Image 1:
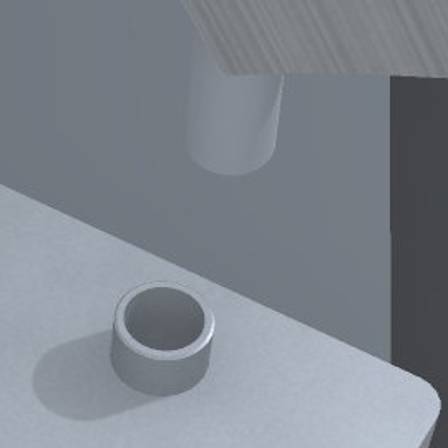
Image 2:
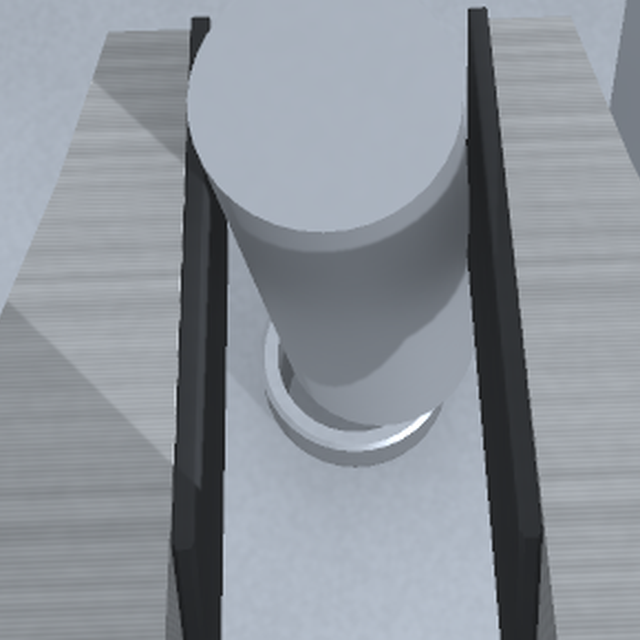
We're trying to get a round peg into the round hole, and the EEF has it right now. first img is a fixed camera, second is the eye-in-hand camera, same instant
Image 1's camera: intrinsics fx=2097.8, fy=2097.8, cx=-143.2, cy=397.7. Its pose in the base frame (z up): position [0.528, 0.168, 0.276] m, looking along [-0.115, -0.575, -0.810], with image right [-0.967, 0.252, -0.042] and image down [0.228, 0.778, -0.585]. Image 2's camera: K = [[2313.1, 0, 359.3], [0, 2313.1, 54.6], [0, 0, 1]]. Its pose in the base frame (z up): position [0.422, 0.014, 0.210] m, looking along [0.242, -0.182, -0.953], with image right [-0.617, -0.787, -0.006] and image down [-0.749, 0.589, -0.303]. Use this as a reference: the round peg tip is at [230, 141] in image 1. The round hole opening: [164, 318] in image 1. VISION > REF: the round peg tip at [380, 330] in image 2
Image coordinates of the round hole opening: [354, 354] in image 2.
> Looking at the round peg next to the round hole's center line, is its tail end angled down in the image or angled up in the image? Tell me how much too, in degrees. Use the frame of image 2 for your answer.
1.4 deg up
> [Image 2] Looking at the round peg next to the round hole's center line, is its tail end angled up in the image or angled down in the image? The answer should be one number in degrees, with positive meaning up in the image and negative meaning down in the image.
1.4
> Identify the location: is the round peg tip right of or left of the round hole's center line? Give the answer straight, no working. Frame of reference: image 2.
right
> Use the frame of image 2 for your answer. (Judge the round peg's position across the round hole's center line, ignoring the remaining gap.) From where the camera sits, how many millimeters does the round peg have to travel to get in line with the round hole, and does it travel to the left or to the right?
1.9 mm, to the left
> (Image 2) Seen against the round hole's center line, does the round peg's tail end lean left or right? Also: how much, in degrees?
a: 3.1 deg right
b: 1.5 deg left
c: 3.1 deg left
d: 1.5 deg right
c
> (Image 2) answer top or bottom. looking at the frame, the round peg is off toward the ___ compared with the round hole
bottom
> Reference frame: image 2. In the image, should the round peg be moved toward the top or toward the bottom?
Top
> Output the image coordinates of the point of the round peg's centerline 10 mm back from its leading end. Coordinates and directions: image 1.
[235, 89]
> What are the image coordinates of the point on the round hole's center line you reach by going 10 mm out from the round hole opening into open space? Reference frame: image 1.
[169, 274]
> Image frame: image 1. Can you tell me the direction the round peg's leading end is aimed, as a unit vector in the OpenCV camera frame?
[0.09, 0.55, 0.83]
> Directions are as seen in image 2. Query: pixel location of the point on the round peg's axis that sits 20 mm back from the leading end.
[360, 247]
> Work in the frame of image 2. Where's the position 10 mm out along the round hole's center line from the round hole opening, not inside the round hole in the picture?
[353, 329]
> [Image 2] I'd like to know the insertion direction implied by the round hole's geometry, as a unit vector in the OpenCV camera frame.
[0.01, 0.30, 0.95]
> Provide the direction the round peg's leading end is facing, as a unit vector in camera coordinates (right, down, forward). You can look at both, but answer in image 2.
[0.06, 0.33, 0.94]
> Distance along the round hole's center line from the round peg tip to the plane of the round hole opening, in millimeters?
37.7 mm
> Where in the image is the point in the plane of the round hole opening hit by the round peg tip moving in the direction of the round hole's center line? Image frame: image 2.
[379, 425]
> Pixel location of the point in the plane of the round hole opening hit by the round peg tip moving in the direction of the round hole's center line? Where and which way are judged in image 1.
[203, 319]
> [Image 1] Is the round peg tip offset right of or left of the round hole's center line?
right
